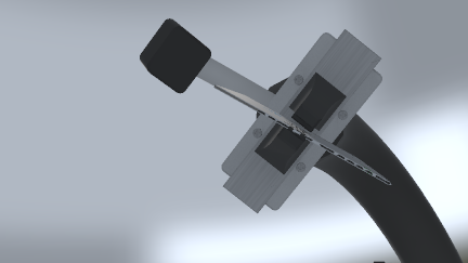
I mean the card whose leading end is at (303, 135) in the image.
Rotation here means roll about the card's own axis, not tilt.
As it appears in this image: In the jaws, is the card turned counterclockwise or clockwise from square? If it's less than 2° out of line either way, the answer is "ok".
Counterclockwise

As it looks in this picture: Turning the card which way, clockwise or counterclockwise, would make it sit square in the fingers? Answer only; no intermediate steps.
Clockwise

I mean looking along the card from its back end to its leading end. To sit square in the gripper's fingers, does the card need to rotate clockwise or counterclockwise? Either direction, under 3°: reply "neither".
Counterclockwise

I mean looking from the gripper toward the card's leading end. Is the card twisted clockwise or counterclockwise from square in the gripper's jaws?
Clockwise
